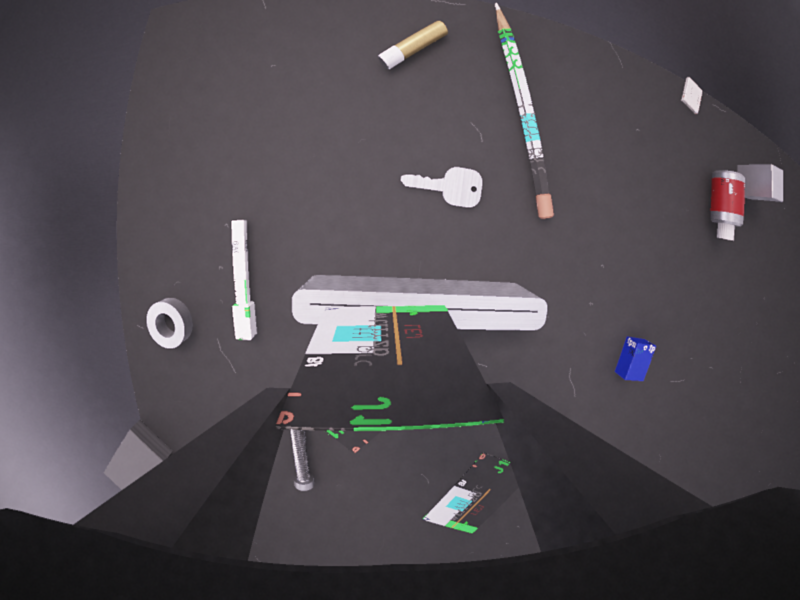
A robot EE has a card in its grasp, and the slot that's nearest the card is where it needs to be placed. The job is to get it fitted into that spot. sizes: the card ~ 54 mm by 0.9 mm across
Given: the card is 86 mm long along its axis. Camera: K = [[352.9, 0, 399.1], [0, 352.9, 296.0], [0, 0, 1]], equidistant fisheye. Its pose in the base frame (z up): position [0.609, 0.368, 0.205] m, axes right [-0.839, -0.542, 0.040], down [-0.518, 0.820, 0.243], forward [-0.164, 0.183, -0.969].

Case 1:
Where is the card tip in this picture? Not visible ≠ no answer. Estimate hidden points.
(385, 307)
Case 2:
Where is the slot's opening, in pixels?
(364, 306)
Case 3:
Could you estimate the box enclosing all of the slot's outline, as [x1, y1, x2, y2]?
[311, 302, 417, 309]
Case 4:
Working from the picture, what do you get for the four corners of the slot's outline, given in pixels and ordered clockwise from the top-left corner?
(311, 302), (417, 306), (417, 309), (311, 305)
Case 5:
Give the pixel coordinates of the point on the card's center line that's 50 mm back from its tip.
(387, 358)
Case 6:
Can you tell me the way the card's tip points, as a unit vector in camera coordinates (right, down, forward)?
[-0.05, -0.30, 0.95]
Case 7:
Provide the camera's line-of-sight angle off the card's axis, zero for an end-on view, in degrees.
19 degrees
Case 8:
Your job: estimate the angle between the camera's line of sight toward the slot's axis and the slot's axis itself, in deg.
16 degrees
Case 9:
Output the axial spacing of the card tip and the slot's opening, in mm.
13 mm
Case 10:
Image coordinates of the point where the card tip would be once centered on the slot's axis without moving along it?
(362, 313)
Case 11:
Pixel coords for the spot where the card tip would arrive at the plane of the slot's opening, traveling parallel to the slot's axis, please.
(385, 299)
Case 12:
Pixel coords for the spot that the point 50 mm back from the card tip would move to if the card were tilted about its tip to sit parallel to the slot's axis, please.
(385, 350)
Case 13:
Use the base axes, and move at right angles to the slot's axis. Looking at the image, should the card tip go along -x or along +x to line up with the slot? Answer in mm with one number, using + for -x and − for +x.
-7
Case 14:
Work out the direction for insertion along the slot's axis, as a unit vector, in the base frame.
[0.00, 0.00, -1.00]
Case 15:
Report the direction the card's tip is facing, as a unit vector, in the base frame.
[0.04, -0.04, -1.00]
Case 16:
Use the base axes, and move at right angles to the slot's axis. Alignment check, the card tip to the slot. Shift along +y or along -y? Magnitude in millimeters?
+y, 8 mm
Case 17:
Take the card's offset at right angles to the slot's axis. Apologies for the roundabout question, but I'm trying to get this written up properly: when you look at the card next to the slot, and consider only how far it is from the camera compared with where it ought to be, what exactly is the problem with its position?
It's too close to the camera
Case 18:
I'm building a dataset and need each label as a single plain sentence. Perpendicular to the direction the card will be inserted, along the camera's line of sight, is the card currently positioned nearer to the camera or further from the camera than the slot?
It is positioned nearer to the camera.
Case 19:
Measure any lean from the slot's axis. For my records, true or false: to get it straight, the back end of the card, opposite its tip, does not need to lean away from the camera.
True
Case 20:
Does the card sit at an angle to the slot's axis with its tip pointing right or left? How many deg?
left, 1 degree
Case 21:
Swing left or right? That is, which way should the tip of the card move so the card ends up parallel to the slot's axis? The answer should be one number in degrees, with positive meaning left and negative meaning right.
-1
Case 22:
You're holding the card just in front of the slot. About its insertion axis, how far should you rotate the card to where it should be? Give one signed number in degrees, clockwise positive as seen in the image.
+3°
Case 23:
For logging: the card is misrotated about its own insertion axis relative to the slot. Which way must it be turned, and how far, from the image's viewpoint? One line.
clockwise 3 degrees
